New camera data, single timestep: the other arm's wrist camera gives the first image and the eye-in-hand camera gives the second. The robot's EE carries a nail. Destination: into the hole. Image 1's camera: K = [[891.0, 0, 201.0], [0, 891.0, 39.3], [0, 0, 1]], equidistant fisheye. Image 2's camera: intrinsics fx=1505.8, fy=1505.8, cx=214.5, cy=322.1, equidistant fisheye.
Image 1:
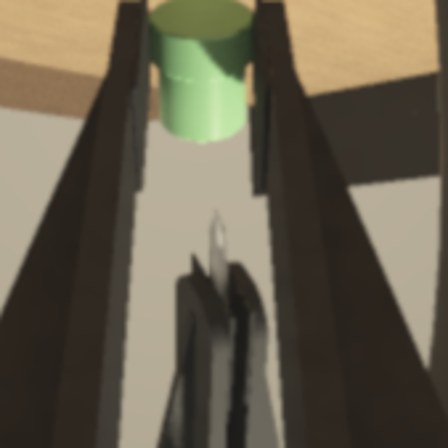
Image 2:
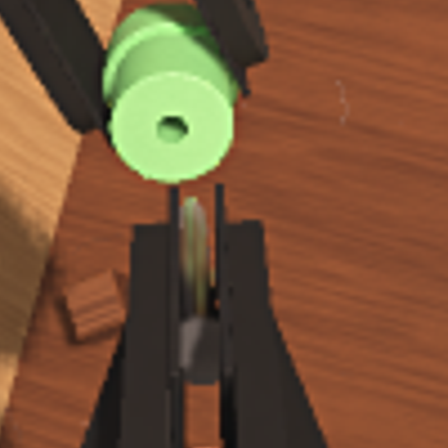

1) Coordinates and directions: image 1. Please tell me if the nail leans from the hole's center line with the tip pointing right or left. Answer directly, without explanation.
Left
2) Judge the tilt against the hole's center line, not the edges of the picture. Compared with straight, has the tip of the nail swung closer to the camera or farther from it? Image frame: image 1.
farther
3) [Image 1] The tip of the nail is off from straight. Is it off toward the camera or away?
away
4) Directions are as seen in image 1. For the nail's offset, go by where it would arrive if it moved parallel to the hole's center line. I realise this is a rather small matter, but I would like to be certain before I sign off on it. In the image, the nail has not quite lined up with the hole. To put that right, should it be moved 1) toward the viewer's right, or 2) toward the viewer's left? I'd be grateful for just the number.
2
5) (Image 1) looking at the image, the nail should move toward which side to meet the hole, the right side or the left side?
the left side
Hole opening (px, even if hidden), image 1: [202, 118]
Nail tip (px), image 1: [215, 209]
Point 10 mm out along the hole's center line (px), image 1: [202, 158]
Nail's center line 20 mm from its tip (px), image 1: [220, 280]
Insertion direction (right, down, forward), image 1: [-0.01, -0.89, -0.45]
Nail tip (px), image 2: [189, 199]
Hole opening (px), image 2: [172, 129]
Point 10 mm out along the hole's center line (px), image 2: [172, 162]
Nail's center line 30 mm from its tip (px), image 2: [199, 309]
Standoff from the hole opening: 23.4 mm
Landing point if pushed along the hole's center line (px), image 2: [186, 118]
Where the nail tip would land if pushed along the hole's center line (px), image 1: [215, 120]
